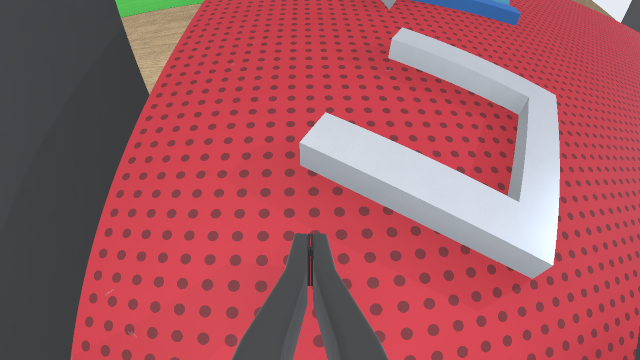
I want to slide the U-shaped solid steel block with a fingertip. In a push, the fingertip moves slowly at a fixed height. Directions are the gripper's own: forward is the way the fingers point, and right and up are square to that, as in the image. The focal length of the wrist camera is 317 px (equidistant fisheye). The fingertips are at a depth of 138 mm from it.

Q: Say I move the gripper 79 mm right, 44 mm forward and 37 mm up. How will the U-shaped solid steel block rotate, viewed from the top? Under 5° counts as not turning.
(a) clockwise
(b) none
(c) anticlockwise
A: b
